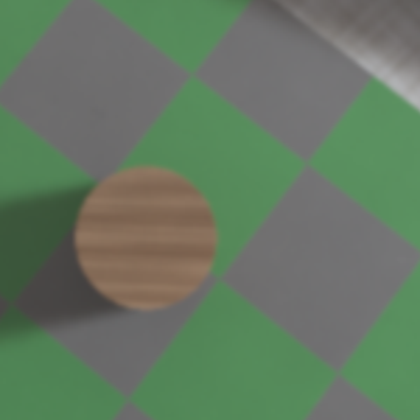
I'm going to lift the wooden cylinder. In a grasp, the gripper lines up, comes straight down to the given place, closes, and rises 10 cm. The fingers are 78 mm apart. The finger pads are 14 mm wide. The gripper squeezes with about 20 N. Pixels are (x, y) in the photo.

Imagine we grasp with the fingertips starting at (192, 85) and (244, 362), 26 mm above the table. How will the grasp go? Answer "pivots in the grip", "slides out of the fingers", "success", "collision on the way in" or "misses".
slides out of the fingers
